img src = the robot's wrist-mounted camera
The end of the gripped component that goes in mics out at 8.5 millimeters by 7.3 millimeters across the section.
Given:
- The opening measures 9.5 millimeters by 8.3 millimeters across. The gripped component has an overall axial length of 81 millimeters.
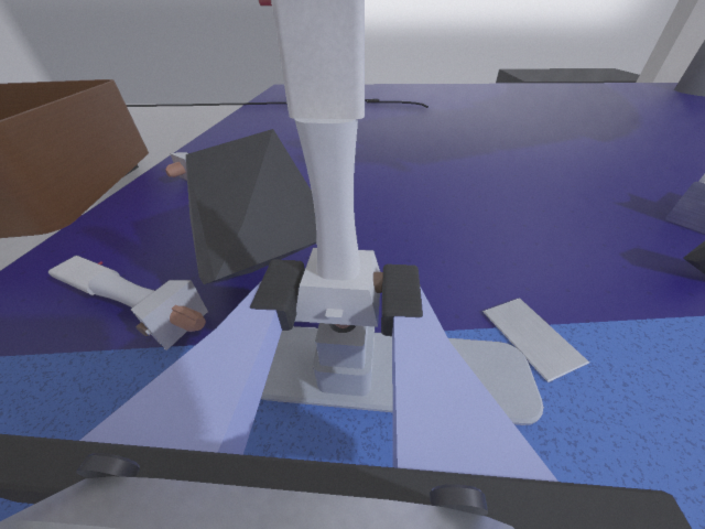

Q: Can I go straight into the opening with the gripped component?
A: Yes. It's lined up and straight, so push it straight in.
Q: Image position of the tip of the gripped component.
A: [343, 321]
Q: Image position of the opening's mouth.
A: [343, 320]
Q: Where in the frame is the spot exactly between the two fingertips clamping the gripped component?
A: [343, 272]
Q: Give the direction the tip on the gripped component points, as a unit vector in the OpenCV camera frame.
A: [0.01, 0.76, 0.65]
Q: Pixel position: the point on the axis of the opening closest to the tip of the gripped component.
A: [343, 320]
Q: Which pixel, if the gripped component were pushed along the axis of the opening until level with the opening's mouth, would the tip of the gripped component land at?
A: [343, 322]
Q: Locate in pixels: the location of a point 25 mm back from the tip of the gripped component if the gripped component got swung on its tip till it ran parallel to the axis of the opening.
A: [337, 253]
